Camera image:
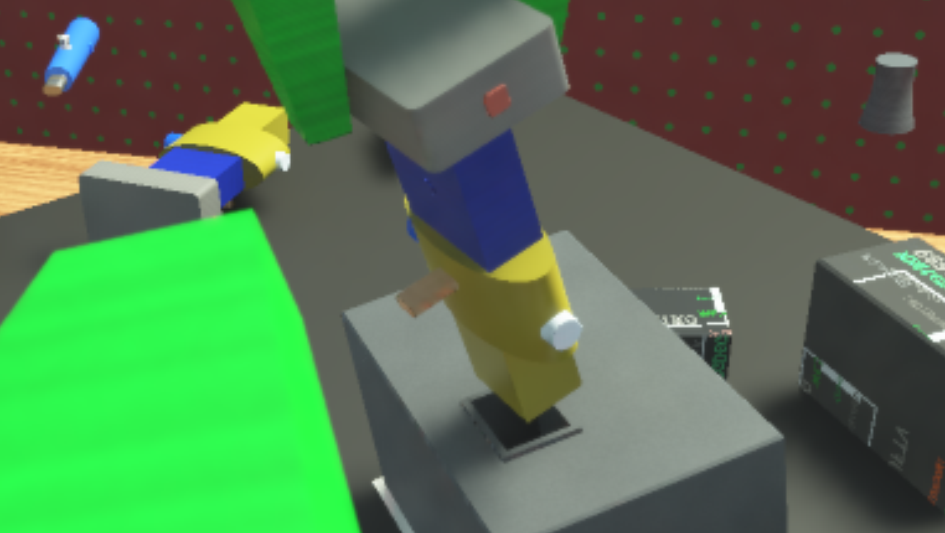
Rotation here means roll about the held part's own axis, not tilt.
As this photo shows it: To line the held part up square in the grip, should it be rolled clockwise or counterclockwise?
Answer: clockwise
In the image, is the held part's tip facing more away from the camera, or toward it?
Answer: away
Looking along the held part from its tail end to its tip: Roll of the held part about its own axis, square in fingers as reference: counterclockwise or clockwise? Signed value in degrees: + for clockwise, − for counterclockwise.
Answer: -10
